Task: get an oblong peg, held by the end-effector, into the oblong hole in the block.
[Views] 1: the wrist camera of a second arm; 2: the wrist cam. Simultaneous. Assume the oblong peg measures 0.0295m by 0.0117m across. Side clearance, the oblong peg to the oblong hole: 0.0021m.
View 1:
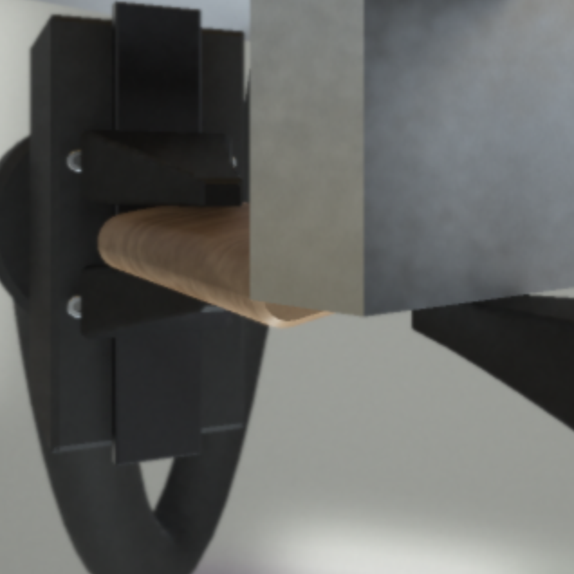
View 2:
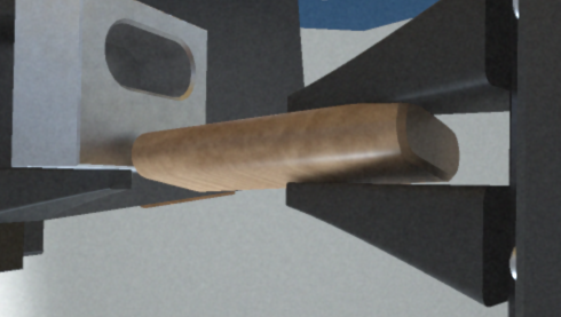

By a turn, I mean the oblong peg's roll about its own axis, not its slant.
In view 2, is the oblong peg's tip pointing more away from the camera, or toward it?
away
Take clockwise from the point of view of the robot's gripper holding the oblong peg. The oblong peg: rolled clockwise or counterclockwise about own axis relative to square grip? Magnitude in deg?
11° clockwise
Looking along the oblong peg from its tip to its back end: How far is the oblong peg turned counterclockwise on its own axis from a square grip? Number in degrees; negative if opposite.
11
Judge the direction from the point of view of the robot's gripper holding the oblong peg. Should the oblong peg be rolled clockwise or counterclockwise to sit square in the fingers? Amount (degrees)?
11° counterclockwise
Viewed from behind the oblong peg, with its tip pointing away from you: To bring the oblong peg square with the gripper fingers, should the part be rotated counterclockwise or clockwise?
counterclockwise
